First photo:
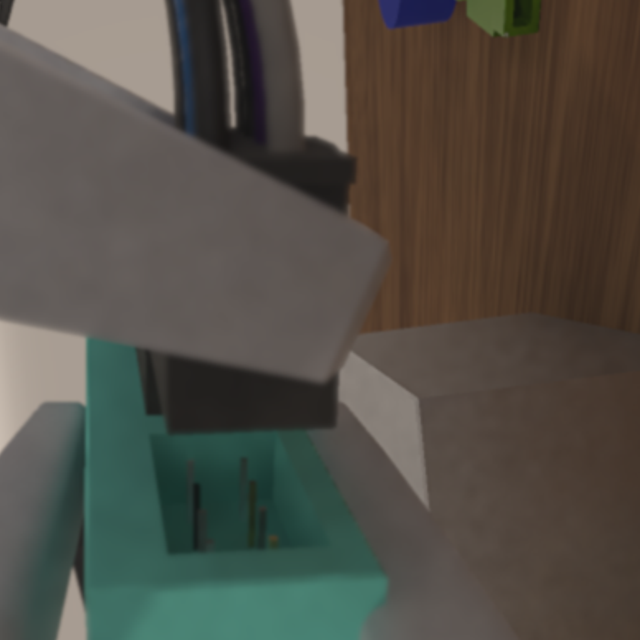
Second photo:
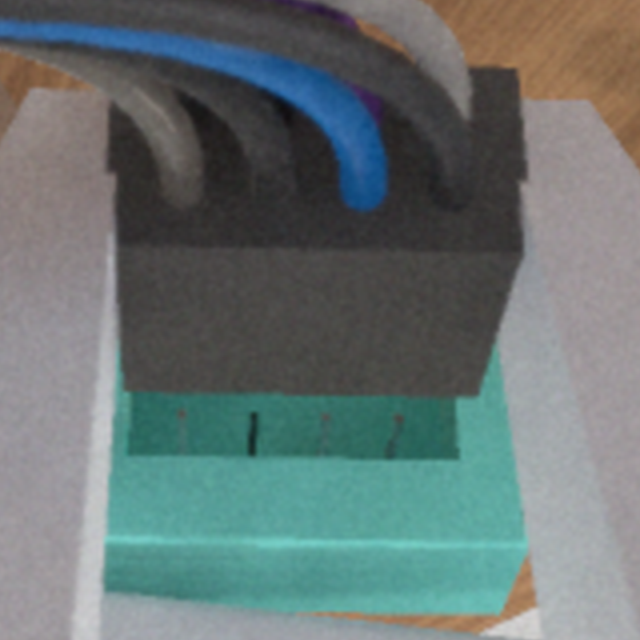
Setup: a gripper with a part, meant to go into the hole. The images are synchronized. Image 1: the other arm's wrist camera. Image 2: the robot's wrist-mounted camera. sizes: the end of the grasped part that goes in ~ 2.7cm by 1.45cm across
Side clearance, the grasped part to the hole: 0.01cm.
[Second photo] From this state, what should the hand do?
It's lined up and straight, so push it straight in.
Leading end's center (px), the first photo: (229, 379)
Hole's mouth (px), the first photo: (228, 483)
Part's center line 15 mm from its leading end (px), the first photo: (232, 227)
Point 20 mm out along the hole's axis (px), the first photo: (231, 292)
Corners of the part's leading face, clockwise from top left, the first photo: (147, 341), (277, 337), (336, 429), (167, 436)
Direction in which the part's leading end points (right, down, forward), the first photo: [0.00, 0.94, 0.33]
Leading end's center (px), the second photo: (299, 312)
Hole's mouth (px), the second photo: (291, 375)
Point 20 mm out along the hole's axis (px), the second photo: (305, 256)
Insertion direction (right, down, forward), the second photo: [-0.03, 0.56, 0.83]
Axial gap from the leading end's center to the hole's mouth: 11 mm
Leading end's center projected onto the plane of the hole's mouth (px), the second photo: (291, 375)
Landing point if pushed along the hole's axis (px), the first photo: (228, 483)
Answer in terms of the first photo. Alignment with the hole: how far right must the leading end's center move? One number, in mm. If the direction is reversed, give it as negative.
0
